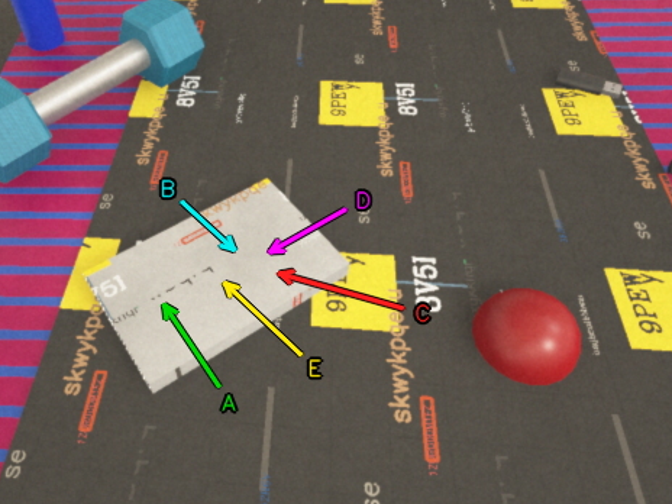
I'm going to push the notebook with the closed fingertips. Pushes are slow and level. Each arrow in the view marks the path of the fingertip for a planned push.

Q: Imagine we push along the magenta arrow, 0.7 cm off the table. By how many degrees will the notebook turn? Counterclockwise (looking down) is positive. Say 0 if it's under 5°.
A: 0
